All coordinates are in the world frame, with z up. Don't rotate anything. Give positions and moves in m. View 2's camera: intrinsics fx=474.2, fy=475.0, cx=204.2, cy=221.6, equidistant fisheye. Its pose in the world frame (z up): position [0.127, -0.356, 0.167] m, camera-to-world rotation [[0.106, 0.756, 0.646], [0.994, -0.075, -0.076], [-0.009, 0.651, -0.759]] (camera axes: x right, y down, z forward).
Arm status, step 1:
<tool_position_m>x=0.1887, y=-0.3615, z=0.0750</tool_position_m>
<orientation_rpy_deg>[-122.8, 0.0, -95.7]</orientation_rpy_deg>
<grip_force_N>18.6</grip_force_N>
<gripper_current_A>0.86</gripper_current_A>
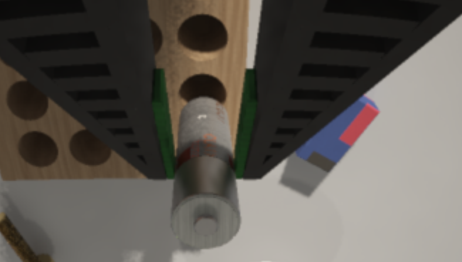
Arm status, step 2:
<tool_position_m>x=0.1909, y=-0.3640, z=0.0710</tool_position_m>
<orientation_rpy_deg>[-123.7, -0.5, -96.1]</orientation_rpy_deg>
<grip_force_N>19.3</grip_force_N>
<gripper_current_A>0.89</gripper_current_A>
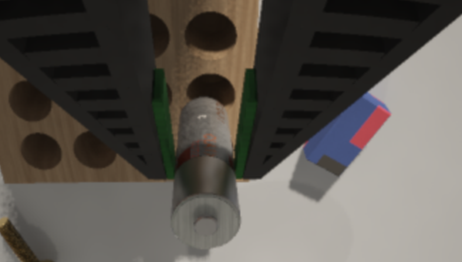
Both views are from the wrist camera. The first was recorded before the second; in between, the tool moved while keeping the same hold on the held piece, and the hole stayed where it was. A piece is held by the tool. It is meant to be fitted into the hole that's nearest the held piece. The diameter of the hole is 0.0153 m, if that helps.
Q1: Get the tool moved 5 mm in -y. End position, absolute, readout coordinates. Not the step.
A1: x=0.1909, y=-0.3690, z=0.0710

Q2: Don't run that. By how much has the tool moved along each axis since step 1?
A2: x=0.0022, y=-0.0025, z=-0.0040
